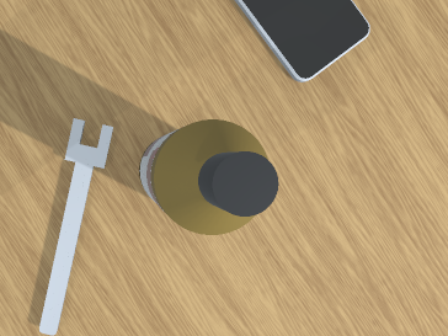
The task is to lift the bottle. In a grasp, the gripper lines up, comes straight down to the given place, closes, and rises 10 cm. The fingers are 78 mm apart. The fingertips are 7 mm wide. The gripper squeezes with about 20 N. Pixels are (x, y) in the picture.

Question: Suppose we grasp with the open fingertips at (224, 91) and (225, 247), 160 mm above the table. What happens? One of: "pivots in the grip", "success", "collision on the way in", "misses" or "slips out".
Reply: success
